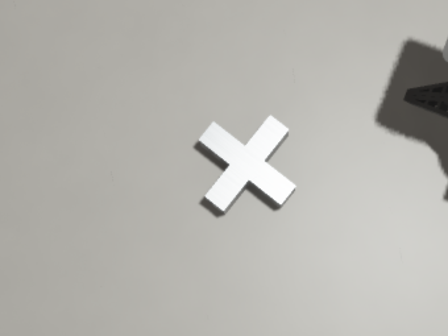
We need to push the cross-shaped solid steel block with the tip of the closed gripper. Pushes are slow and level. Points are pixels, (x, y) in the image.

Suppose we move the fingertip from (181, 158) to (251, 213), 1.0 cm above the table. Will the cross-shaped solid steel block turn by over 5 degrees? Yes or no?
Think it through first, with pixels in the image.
In the image, it goes mostly right.
The center of mass is at (247, 165).
The push's line passes below the center of mass.
Pushing right, below the center of mass, turns it counterclockwise.
Answer: Yes
